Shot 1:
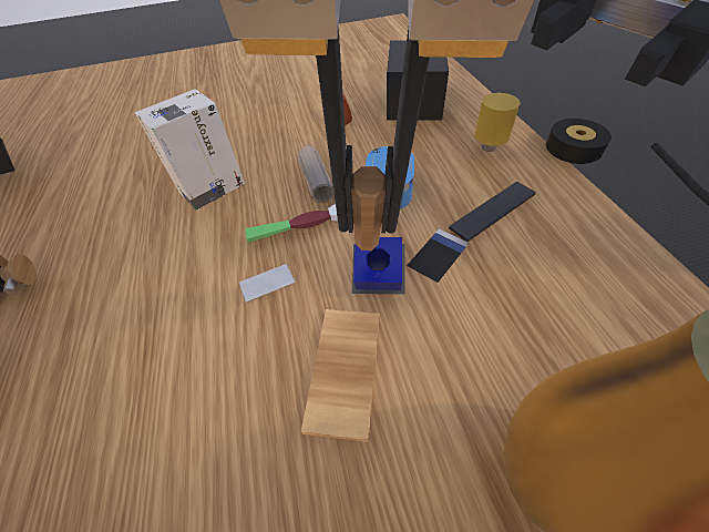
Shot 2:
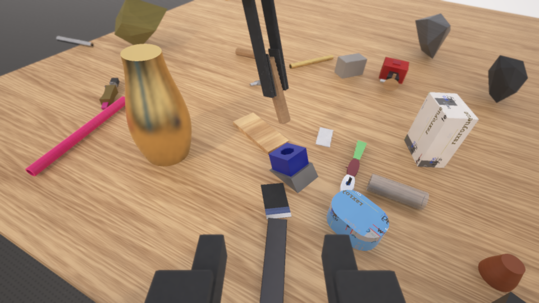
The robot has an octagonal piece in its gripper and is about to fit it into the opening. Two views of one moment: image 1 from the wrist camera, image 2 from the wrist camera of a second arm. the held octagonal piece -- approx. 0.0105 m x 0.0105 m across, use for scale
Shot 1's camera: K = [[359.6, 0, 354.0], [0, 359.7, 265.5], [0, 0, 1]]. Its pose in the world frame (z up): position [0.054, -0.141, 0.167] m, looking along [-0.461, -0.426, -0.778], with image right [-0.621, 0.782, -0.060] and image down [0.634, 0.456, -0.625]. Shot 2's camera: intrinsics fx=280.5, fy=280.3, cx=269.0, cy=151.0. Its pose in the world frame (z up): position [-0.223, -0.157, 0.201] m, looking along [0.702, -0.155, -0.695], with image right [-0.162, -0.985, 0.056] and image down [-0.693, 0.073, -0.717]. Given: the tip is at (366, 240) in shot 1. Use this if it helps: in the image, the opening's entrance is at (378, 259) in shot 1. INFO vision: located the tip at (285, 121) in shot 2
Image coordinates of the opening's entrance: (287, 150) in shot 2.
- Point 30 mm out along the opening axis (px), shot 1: (377, 238)
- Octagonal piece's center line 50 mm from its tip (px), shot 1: (368, 189)
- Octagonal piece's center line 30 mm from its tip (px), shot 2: (276, 89)
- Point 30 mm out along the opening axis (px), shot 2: (280, 121)
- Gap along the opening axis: 28.1 mm
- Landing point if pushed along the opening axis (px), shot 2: (290, 148)
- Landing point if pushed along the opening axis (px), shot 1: (369, 259)

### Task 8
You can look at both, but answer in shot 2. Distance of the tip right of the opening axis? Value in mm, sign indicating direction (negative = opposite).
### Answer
3.5

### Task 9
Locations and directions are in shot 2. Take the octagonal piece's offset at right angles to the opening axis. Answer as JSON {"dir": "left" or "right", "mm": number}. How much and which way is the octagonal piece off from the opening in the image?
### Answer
{"dir": "right", "mm": 3.5}

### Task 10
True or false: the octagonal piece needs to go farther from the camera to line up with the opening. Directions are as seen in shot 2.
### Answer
False

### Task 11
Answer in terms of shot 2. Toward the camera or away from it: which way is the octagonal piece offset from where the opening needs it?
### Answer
Away

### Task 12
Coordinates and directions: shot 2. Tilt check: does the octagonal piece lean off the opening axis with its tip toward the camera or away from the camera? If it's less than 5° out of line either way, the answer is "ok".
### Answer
ok

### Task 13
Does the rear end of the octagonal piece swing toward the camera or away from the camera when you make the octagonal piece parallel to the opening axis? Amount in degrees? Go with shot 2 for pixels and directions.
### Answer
Away, 1°

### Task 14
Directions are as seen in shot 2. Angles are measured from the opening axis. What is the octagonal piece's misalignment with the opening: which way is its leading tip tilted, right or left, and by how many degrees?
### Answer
Right, 4 degrees

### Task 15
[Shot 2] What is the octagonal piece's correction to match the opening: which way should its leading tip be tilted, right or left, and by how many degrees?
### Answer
Left, 4 degrees

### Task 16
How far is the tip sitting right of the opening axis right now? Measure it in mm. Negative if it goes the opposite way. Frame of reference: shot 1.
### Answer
-4.6

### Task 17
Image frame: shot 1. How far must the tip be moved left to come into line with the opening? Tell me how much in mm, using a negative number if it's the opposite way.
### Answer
-4.6
